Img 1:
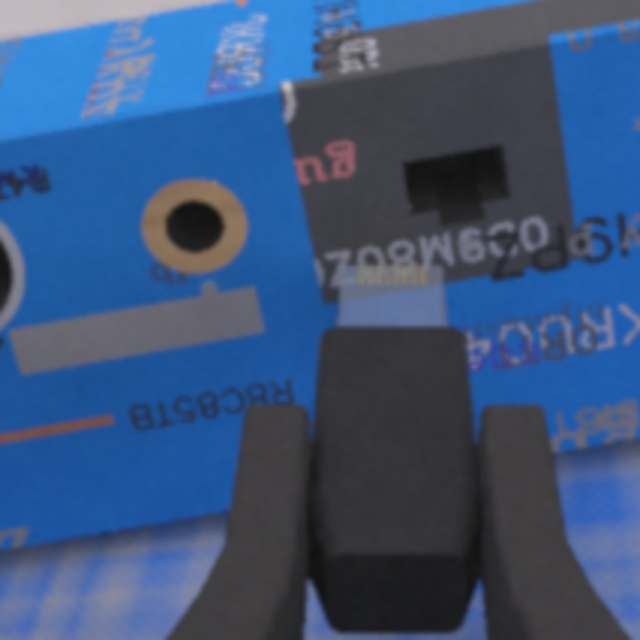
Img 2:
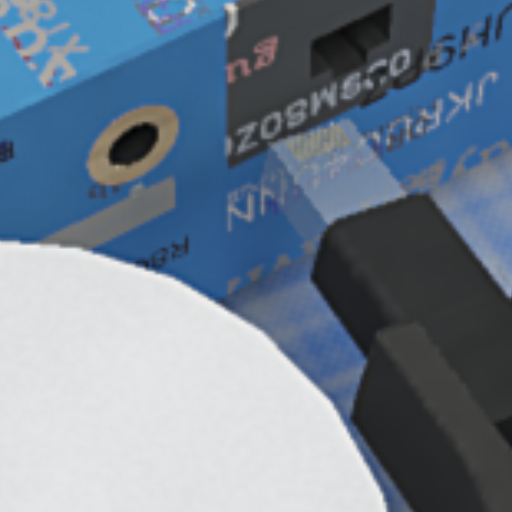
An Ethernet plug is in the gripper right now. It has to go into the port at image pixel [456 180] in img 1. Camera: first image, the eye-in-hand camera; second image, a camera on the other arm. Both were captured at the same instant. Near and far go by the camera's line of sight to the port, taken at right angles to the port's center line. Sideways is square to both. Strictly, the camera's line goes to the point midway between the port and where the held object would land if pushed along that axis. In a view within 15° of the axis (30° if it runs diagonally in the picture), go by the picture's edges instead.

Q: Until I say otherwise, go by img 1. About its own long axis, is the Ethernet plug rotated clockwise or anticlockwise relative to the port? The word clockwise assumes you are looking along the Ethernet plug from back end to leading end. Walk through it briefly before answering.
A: Across its leading end, its midline runs from (341, 288) to (441, 288)
Matched to the port, that would run from (342, 295) to (441, 281)
So it's rolled about 10° clockwise
So: Clockwise

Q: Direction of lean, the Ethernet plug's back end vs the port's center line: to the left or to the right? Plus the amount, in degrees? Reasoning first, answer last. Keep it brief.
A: Leading end at (391, 288)
30 mm back along its center line: (394, 466)
If it were straight, that would be at (410, 457)
The difference has a component of 18.0 px to the left
At about 10.55 px/mm, that's 18.0 / 10.55 = 1.7 mm
Its back end leans asin(1.7 / 30) = 3° that way, so its leading end points to the right
So: Left, 3 degrees

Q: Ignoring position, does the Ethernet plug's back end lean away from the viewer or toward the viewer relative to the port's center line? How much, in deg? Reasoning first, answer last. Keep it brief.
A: If it were straight, the Ethernet plug would be seen about 31° from end-on
It's seen about 33° from end-on
Its back end leans 33 - 31 = 2° away from the viewer, so its leading end points toward the viewer
So: Away, 2 degrees

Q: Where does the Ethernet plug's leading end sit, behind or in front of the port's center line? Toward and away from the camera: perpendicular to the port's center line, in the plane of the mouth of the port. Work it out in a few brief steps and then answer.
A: Img 1: leading end at (391, 288), port at (456, 180)
Img 2: leading end at (303, 148), port at (351, 40)
Let g be the gap along the axis, d the offset away from img 1's camera, and s the offset to the right in img 1
s ≈ -9.5 mm
In img 1 it looks 10.4 mm out along the axis: 0.46 g + 0.89 d + 0.06 s = 10.4
In img 2 it looks 5.8 mm out along the axis: 0.84 g + 0.47 d + 0.27 s = 5.8
Solving: g = 4.3 mm, d = 10.1 mm
So: Behind
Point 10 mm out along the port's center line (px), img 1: (466, 221)
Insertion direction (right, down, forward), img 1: [-0.05, -0.32, 0.95]
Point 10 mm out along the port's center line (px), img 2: (398, 92)
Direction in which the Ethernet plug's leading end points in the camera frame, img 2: [-0.48, -0.66, 0.58]
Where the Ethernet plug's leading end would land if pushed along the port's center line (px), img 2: (284, 125)
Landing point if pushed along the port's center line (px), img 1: (389, 269)

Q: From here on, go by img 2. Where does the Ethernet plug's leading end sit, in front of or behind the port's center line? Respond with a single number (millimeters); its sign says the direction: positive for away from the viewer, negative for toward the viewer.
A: 4.5

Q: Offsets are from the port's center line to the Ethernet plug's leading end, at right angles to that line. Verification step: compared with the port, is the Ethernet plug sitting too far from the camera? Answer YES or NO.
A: YES
